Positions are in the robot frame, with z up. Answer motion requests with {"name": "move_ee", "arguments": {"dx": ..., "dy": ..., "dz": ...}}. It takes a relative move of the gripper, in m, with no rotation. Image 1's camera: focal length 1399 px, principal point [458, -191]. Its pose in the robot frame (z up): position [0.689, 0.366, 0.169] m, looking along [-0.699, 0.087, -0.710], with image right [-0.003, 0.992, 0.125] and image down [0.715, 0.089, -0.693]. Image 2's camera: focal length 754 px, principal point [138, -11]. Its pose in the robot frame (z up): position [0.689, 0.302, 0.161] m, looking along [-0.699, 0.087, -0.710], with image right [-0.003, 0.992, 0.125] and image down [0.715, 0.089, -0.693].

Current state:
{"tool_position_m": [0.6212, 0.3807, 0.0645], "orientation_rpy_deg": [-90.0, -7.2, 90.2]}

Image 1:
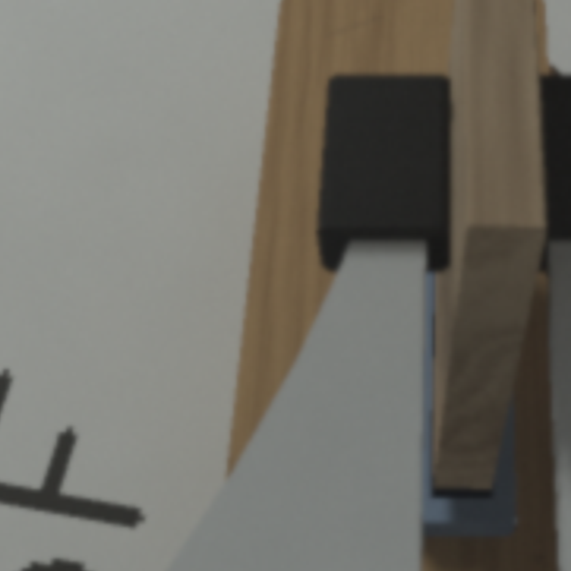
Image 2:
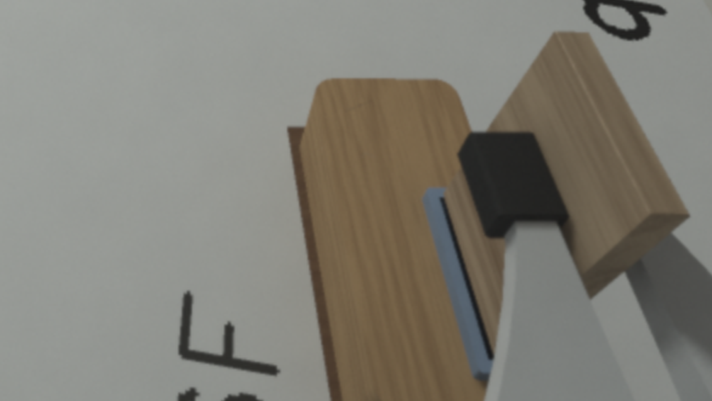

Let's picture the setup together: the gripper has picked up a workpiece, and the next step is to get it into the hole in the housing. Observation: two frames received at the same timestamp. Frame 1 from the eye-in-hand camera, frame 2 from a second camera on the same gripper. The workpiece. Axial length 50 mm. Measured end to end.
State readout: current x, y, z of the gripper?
[0.6212, 0.3807, 0.0645]

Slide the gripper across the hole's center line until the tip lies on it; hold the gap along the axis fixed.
{"name": "move_ee", "arguments": {"dx": 0.0001, "dy": 0.0000, "dz": 0.0000}}
